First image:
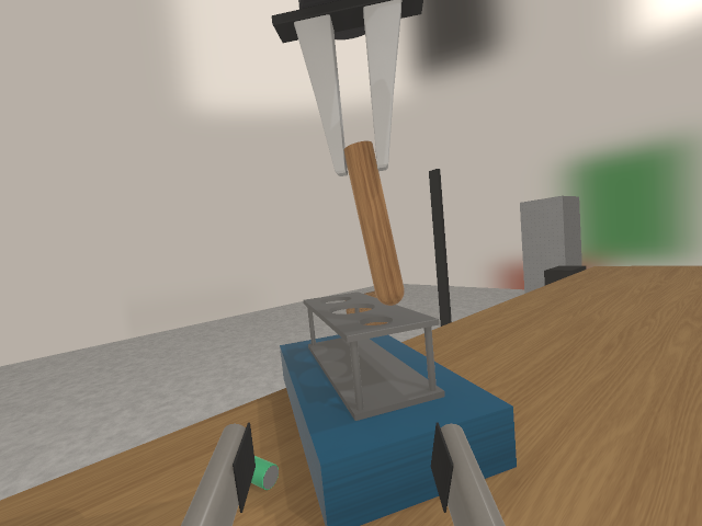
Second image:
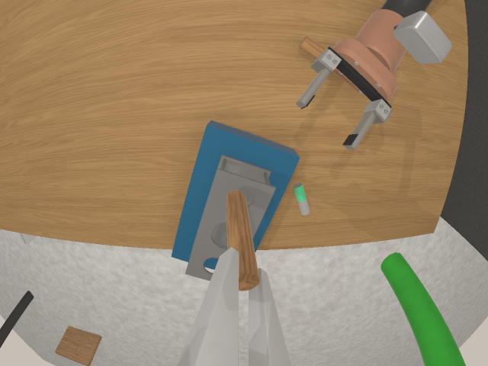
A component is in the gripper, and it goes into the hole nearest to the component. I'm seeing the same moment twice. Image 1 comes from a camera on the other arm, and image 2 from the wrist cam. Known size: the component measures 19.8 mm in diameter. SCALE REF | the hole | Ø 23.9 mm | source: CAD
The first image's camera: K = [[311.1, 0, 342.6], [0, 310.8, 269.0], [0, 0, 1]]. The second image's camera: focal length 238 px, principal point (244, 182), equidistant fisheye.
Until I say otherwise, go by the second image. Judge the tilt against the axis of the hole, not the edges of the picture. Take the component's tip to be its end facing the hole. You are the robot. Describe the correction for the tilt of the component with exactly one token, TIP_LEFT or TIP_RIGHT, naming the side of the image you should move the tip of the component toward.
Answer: TIP_RIGHT
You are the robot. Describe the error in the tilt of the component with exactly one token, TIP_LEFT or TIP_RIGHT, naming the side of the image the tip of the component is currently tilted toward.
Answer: TIP_LEFT
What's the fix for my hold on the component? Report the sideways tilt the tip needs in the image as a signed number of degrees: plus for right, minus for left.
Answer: 5°
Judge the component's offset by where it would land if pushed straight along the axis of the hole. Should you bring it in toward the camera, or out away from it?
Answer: Out away from it
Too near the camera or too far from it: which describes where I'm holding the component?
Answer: Too near the camera.
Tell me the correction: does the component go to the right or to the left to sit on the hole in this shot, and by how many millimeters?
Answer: To the right, 8.3 millimeters
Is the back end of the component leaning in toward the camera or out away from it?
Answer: away
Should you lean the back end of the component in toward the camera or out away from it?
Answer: toward
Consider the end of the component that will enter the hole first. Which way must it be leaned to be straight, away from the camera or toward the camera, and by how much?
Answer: Away from the camera, 5°
